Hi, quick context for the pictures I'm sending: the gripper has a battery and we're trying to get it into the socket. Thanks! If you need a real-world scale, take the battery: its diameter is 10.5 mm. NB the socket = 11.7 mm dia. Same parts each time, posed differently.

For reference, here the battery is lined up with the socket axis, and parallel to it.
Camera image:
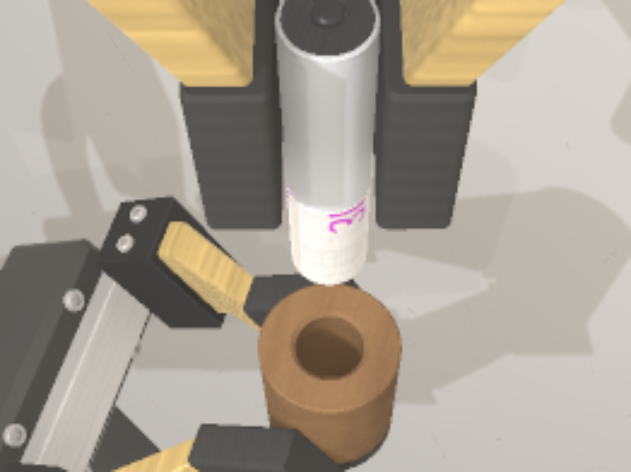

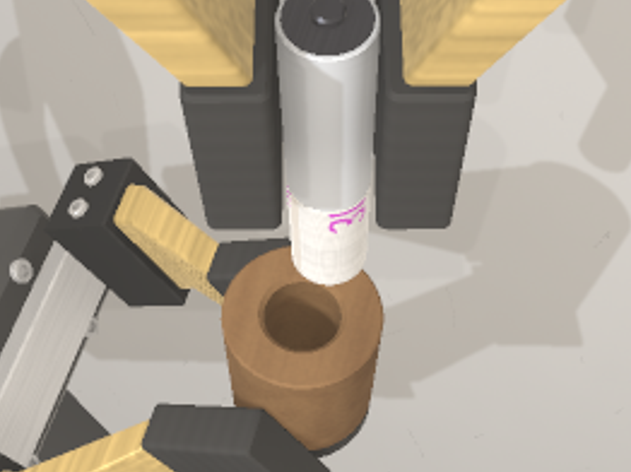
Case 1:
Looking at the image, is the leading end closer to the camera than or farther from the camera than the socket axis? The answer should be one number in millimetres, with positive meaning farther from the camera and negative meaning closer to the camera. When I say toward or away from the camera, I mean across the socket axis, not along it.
3.9
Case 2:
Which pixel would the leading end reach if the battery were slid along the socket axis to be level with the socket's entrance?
[327, 291]
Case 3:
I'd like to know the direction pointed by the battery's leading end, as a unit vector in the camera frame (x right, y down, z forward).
[0.00, 0.39, 0.92]

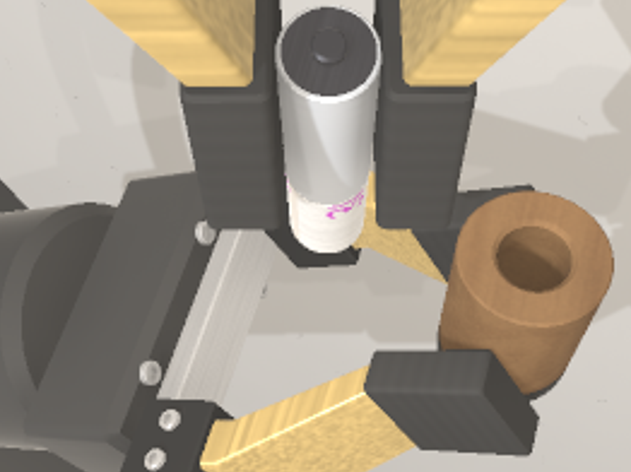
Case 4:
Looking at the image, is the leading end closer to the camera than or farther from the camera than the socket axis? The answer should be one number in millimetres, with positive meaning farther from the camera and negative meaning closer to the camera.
-7.1
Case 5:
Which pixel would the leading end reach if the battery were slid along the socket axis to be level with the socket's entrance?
[327, 261]
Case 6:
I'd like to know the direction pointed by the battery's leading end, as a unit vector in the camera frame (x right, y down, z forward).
[-0.01, 0.19, 0.98]

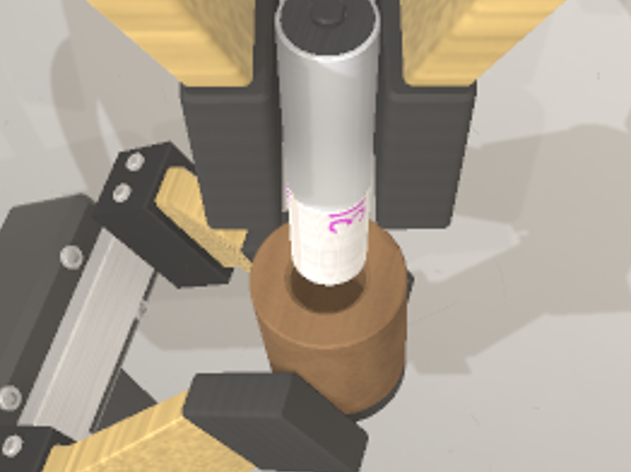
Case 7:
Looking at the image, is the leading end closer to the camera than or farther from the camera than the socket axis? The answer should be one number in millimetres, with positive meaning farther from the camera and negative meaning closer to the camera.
-3.0
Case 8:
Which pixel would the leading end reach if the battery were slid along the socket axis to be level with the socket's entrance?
[333, 292]
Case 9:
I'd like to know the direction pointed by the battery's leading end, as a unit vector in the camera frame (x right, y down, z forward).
[0.00, 0.39, 0.92]
